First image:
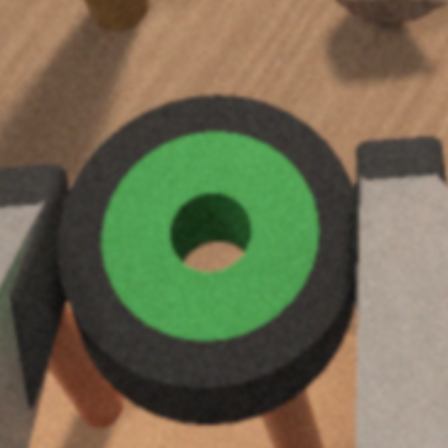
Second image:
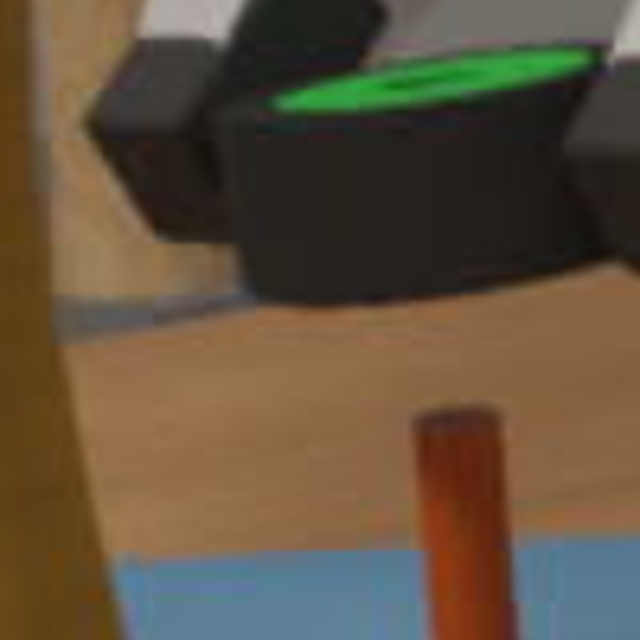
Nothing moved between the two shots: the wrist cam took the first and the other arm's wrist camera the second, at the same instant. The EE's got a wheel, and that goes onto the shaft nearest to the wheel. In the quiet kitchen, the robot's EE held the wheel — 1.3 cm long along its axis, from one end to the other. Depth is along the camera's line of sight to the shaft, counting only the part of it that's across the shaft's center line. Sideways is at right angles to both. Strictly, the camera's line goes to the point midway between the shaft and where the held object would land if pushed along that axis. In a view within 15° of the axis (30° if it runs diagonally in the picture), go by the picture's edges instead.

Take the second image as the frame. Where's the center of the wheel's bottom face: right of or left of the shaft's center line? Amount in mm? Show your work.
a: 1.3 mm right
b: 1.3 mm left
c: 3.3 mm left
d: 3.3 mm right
Bottom at (462, 261), shaft at (456, 417)
Gap along the axis ≈ 12.4 mm
Pushed straight on, it lands at (476, 431)
Its miss has a component of 18.7 px right
Scale that way ≈ 14.03 px/mm
Offset = 18.7 / 14.03 = 1.3 mm
Answer: a
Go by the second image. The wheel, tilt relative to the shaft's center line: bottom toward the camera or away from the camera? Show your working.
If it were straight, the wheel would be seen about 78° from end-on
It's seen about 81° from end-on
Its tail end leans 81 - 78 = 3° away from the camera, so its bottom points toward the camera
Answer: toward
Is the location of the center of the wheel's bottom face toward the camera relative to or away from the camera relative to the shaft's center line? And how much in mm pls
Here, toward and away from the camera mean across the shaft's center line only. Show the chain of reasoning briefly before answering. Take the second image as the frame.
The second image: bottom at (462, 261), shaft at (456, 417)
The first image: bottom at (216, 279), shaft at (262, 341)
Let g be the gap along the axis, d the offset away from the second image's camera, and s the offset to the right in the second image
s ≈ 1.3 mm
In the second image it looks 10.9 mm out along the axis: 0.97 g + 0.26 d = 10.9
In the first image it looks 7.7 mm out along the axis: 0.35 g - 0.9 d - 0.28 s = 7.7
Solving: g = 12.4 mm, d = -4.2 mm
Answer: toward, 4.2 mm
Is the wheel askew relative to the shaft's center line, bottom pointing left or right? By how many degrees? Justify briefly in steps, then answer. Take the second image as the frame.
Bottom at (462, 261)
10 mm back along its center line: (440, 121)
If it were straight, that would be at (451, 121)
The difference has a component of 11.0 px left
At about 14.45 px/mm, that's 11.0 / 14.45 = 0.8 mm
Its tail end leans asin(0.8 / 10) = 5° that way, so its bottom points right
Answer: right, 5 deg
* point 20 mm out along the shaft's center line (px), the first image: (239, 274)
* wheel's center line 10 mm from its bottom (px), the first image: (212, 242)
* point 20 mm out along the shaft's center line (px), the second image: (433, 145)
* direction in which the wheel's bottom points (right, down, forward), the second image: [0.14, 0.97, 0.20]
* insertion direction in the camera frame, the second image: [0.06, 0.97, 0.25]
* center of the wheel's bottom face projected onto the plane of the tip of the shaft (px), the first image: (232, 320)
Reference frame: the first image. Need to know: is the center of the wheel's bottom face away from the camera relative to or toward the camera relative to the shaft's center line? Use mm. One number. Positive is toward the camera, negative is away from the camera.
-3.6
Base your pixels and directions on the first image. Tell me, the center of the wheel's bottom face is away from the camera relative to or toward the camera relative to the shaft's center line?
away
